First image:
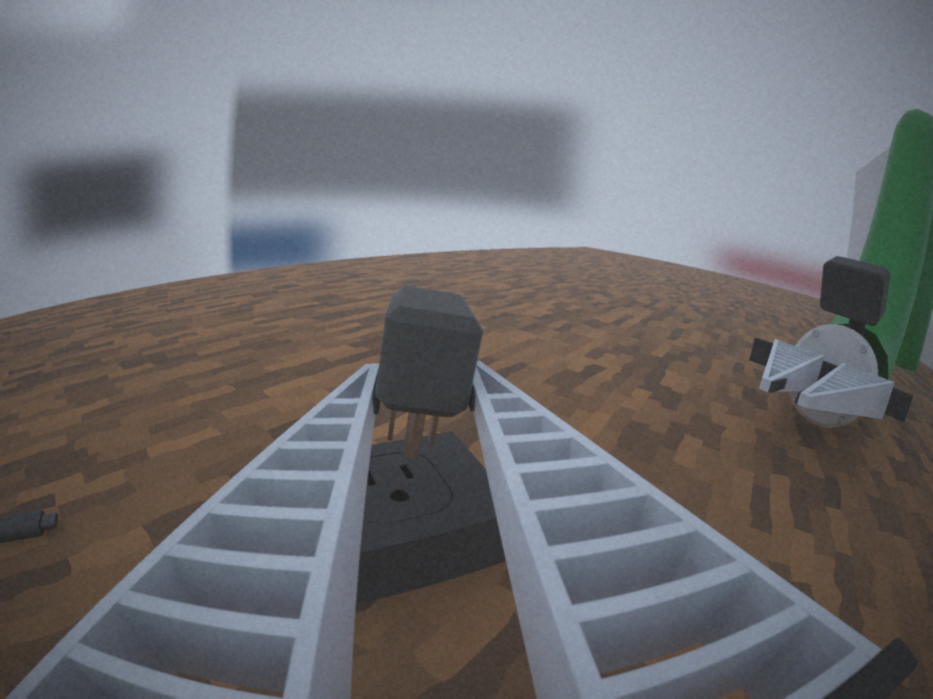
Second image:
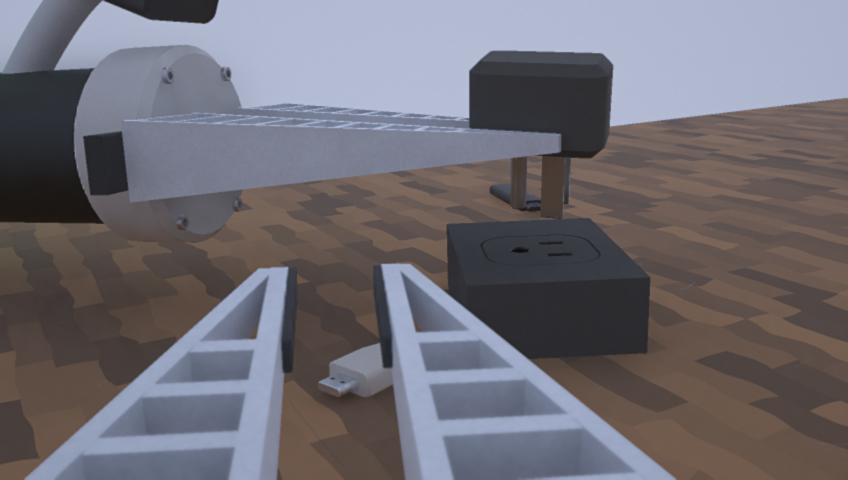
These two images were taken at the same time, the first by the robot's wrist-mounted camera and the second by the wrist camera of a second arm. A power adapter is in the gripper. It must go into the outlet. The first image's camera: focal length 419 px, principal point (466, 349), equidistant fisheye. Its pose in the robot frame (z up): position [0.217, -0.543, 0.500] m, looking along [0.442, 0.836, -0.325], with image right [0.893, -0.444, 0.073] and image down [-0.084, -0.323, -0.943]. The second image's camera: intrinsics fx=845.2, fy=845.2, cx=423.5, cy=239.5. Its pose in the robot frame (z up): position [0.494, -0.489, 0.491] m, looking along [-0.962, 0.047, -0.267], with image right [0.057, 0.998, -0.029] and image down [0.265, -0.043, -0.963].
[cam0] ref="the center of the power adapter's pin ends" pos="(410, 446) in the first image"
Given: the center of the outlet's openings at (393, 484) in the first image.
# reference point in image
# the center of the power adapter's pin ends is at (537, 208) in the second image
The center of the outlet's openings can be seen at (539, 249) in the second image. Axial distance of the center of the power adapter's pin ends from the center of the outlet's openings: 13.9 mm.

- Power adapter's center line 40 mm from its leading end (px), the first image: (431, 315)
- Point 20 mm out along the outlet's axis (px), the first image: (393, 429)
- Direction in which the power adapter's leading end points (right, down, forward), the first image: [-0.18, 0.94, 0.27]
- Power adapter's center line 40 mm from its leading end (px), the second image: (541, 73)
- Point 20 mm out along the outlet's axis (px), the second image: (539, 184)
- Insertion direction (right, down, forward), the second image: [0.03, 0.96, 0.27]
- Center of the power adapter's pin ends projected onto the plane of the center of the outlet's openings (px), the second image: (537, 254)
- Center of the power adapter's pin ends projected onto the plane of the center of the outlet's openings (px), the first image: (410, 483)
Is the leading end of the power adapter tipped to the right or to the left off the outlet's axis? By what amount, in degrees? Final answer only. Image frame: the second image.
Left, 1 degree
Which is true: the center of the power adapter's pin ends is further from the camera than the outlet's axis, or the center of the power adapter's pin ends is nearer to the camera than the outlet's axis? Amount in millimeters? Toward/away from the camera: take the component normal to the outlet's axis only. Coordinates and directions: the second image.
Nearer, 5.2 mm
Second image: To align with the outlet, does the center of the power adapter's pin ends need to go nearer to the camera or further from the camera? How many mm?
Further, 5.2 mm
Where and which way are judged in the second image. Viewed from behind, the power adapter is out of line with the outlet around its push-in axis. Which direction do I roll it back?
Counterclockwise
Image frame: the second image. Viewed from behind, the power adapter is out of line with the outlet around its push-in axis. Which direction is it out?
Clockwise
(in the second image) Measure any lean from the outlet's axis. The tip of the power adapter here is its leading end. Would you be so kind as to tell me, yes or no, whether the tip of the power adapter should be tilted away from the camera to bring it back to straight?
No
